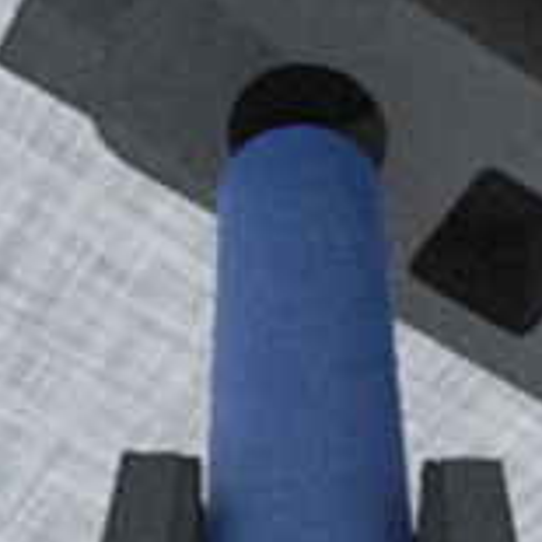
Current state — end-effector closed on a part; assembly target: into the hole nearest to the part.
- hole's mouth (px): (307, 137)
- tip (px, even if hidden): (300, 195)
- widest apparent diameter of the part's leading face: 142 px
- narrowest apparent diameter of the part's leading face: 125 px
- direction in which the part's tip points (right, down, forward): [-0.01, -0.66, 0.75]
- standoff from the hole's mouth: 6.8 mm
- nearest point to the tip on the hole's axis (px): (300, 166)
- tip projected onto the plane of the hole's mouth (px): (307, 166)
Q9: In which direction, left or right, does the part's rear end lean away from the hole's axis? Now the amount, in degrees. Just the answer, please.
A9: 7° right
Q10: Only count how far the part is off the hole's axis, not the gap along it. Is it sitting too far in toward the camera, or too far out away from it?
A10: Too far out away from it
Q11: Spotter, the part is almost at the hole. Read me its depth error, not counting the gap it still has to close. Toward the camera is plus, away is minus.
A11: -3.8 mm
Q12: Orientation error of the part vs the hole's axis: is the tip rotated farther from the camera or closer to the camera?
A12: farther
